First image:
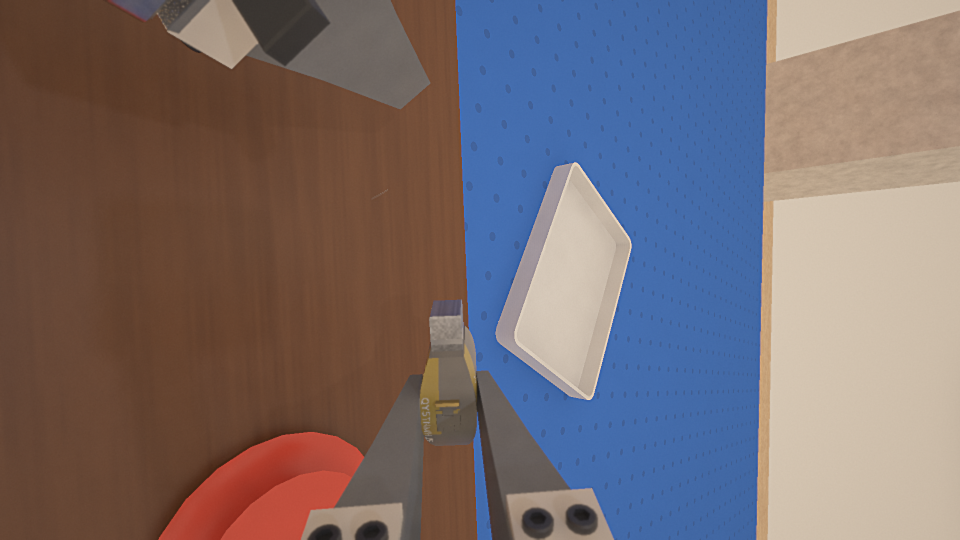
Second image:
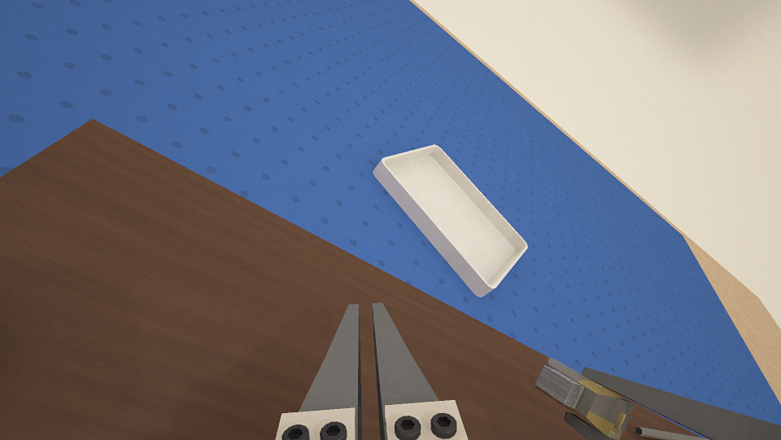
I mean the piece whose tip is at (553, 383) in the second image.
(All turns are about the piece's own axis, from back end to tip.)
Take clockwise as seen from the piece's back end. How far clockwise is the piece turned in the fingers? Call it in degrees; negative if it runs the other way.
-4
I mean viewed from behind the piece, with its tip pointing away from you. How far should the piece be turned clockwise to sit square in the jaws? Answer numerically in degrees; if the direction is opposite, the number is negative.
4
